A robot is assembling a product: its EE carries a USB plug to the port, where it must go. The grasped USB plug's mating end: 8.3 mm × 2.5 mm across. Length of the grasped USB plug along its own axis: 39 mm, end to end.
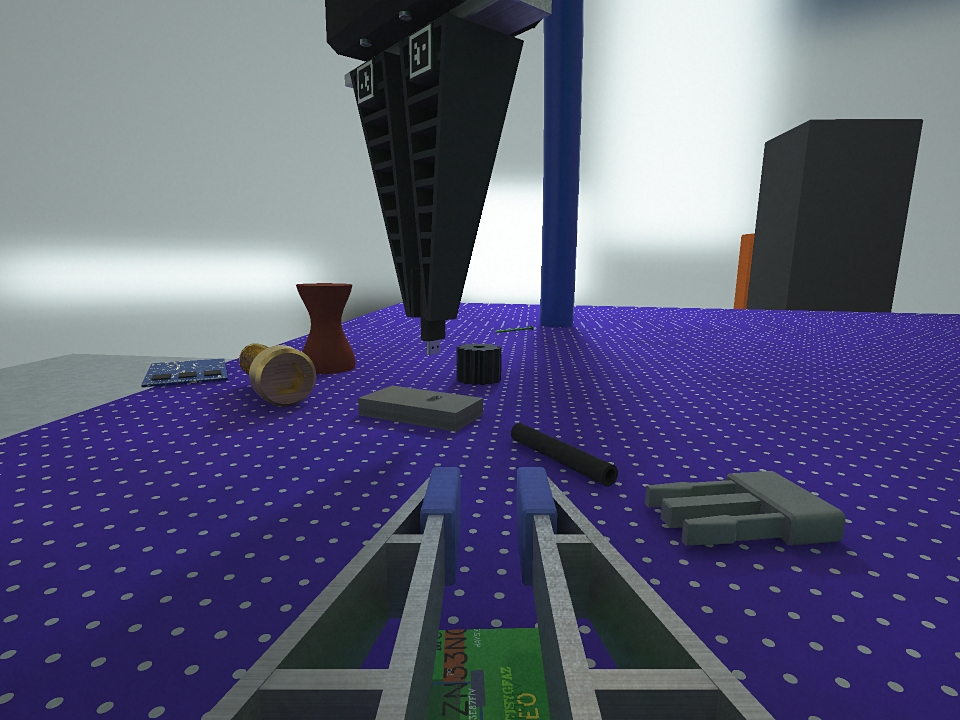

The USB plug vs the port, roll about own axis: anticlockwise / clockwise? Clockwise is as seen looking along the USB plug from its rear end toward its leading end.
Clockwise

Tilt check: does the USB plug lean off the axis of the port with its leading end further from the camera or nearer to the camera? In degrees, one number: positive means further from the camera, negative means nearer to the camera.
0

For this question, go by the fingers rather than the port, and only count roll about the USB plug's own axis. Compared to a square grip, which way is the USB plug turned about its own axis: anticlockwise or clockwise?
Anticlockwise

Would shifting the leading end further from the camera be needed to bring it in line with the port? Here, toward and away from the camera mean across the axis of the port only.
Yes

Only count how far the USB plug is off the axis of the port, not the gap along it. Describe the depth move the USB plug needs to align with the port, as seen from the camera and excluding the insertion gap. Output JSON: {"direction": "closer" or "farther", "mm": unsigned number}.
{"direction": "farther", "mm": 4}
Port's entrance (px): (434, 398)
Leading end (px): (433, 353)
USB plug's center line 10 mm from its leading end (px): (433, 333)
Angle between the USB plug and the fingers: 0°
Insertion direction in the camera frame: [-0.02, 0.98, 0.20]
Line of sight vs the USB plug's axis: 79°
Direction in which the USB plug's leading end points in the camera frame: [-0.02, 0.98, 0.20]
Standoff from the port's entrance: 24 mm
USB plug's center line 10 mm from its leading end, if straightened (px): (433, 333)
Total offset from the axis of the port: 4 mm
